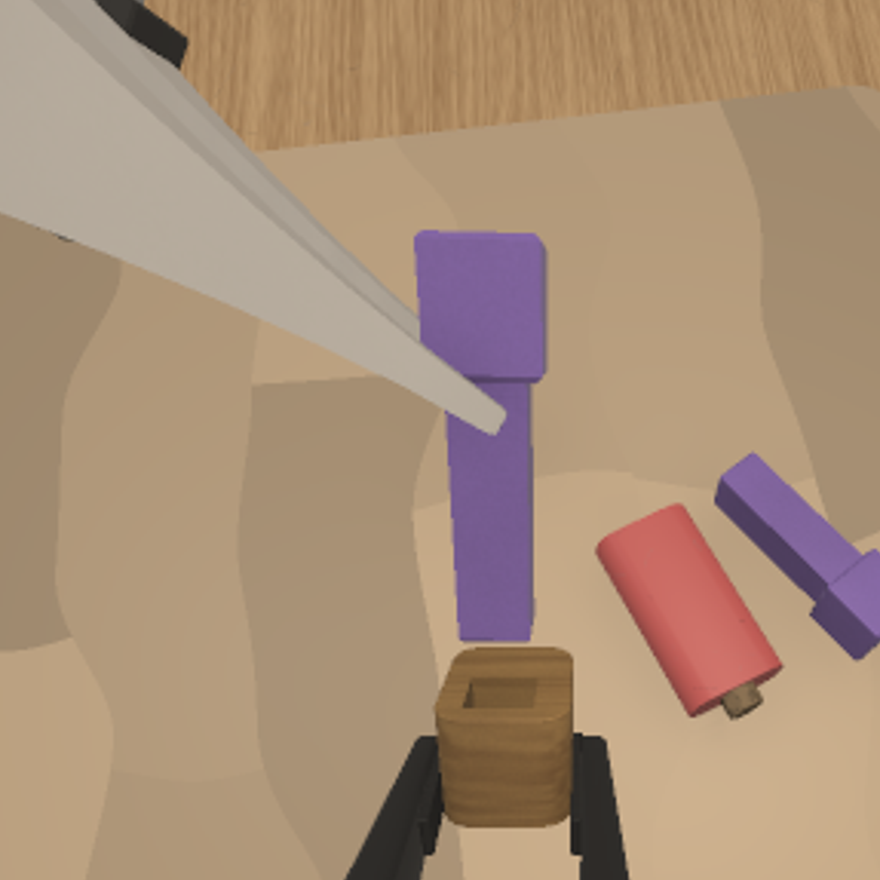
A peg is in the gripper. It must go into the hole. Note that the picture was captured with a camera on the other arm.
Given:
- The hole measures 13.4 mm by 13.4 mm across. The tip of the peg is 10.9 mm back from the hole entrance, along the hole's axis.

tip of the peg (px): [498, 631]
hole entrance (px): [501, 691]
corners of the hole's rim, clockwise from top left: [471, 677], [538, 677], [534, 707], [461, 707]
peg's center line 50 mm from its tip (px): [488, 341]
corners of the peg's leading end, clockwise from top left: [472, 620], [530, 621], [526, 643], [463, 641]
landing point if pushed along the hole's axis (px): [501, 682]
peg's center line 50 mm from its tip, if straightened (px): [481, 341]
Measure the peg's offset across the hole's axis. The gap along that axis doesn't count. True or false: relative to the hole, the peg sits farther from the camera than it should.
True
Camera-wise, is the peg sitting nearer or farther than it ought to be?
farther
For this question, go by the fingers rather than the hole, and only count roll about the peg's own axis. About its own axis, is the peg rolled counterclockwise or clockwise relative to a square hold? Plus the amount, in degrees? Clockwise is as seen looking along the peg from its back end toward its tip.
0°
